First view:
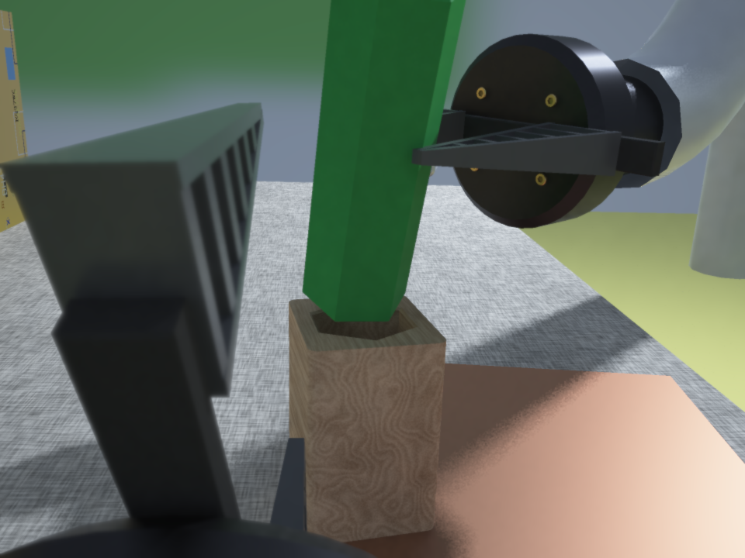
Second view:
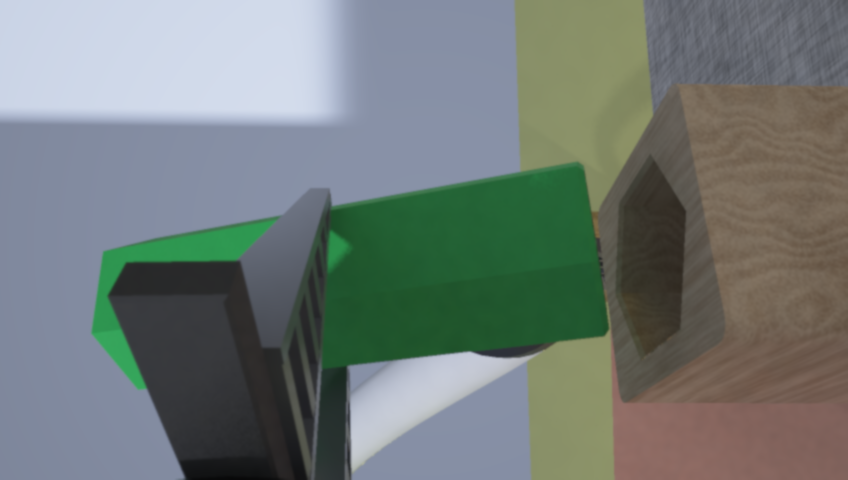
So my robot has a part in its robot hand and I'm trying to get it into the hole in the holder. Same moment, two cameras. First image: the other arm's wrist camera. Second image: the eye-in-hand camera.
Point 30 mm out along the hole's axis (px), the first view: [364, 245]
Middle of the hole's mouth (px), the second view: [645, 258]
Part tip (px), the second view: [596, 243]
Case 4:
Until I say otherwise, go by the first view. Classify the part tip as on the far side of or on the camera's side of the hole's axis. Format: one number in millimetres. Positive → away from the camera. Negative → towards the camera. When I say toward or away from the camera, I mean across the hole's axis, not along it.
-0.7
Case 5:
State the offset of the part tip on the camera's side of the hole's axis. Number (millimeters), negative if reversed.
0.7
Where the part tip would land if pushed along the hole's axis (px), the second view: [643, 243]
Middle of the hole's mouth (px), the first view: [362, 319]
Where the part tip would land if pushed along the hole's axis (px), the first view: [353, 319]
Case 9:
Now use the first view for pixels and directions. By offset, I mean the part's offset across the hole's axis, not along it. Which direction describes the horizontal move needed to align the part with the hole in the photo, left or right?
Right
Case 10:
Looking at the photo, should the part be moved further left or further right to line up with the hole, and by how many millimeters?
Further right, 3.4 mm
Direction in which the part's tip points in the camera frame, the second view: [0.95, -0.15, -0.25]
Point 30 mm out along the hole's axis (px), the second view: [505, 257]
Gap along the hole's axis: 10.3 mm
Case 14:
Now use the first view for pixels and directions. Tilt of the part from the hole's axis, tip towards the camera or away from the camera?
Away
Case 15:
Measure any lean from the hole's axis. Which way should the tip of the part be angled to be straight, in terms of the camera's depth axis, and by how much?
Toward the camera, 18°
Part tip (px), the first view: [354, 294]
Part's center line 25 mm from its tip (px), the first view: [362, 240]
